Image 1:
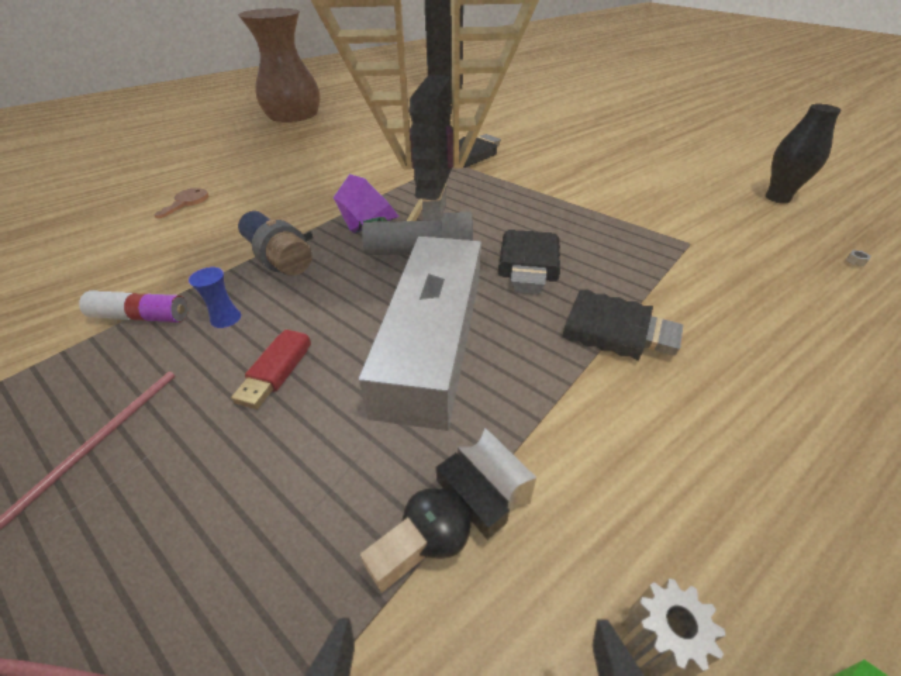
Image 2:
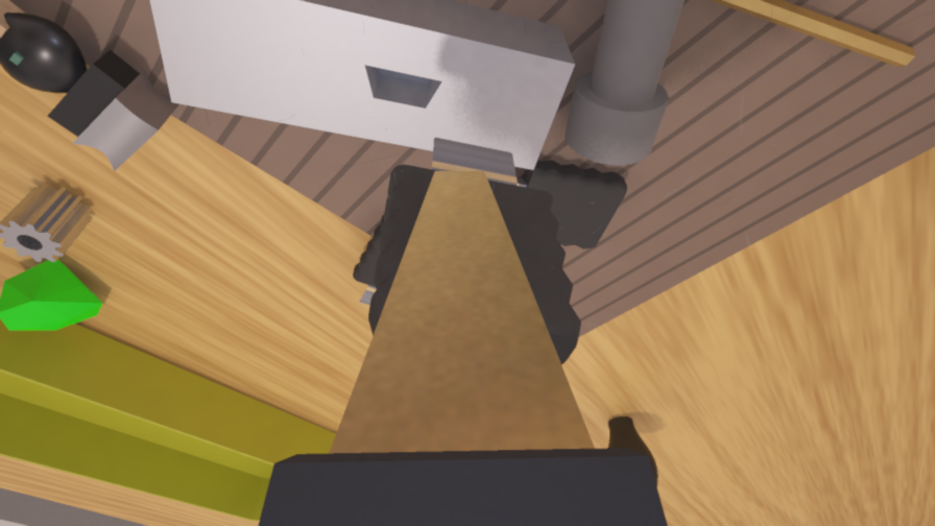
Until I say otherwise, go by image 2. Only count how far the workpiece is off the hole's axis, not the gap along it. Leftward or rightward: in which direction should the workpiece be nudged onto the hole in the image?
Leftward
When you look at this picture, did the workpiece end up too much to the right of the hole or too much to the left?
right
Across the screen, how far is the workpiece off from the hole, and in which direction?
18.4 mm to the right
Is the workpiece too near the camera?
No
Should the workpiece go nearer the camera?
Yes
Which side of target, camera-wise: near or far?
Far.
